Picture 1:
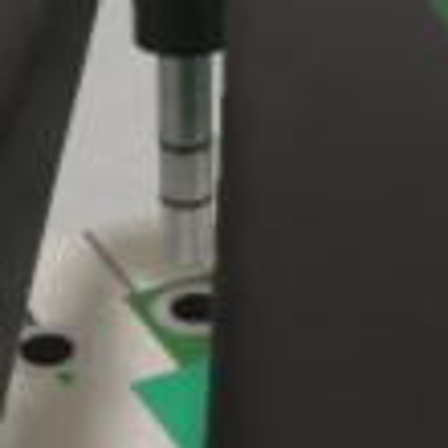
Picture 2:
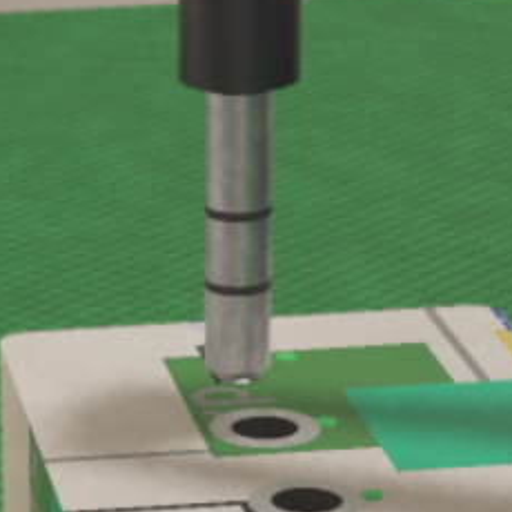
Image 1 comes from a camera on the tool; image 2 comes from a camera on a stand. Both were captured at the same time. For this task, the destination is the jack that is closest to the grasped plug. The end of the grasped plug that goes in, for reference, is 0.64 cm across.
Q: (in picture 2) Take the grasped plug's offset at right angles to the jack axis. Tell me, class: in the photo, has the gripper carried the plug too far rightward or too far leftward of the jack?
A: It has carried it too far leftward.
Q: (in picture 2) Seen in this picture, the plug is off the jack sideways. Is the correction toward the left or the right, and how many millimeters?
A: Toward the right, 2.7 mm
